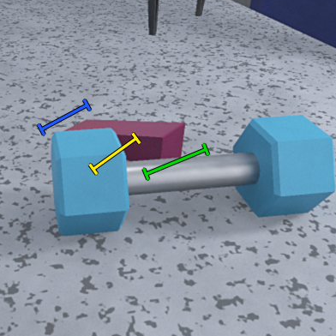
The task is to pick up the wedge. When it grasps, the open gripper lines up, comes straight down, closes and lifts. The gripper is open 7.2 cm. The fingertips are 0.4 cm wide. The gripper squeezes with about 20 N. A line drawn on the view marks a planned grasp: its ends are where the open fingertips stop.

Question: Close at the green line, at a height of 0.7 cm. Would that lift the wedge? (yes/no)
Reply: no
